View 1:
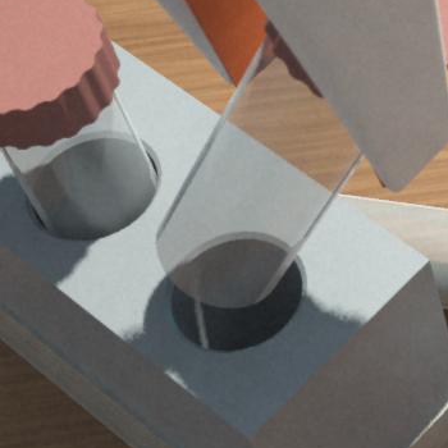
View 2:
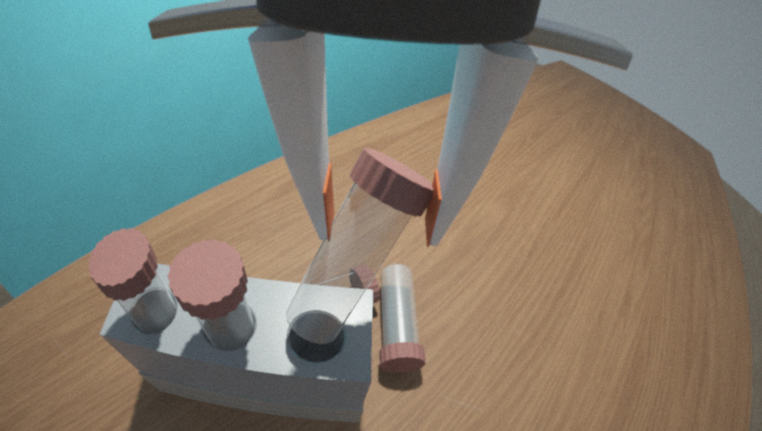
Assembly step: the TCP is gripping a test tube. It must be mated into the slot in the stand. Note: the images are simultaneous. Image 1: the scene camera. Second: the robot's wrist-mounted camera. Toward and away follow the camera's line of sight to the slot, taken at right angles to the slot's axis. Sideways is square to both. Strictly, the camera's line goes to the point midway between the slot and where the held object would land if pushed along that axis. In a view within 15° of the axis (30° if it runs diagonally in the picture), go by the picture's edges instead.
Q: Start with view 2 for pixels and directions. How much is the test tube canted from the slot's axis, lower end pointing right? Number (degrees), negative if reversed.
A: -26
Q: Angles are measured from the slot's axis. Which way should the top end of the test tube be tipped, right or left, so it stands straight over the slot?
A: It should be tipped left.
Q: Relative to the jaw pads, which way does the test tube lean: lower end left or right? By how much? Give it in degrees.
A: left, 26°
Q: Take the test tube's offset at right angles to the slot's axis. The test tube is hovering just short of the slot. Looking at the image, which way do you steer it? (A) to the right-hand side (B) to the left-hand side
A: A
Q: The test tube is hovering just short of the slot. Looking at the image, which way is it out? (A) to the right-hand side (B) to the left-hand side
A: B
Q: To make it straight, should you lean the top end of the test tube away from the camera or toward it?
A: toward
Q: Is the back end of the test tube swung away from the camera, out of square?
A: Yes
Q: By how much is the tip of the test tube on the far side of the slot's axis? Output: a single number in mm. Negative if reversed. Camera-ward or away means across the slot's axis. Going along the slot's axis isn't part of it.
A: 1.2
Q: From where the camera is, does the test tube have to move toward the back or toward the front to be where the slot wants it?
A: front
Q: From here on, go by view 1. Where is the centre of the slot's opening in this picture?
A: (235, 290)
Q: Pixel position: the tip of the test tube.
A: (217, 255)
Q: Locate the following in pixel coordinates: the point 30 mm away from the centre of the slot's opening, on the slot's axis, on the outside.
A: (198, 208)
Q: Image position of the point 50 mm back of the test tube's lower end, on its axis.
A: (307, 111)
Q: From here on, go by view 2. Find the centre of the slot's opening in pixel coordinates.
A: (316, 335)
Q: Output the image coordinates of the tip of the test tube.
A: (310, 324)
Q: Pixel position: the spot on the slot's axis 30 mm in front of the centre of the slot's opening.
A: (315, 305)
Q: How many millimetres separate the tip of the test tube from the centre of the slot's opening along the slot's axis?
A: 10.2 mm
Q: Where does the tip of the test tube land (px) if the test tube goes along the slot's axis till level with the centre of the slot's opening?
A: (311, 333)
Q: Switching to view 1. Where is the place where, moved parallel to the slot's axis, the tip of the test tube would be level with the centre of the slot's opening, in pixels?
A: (230, 281)
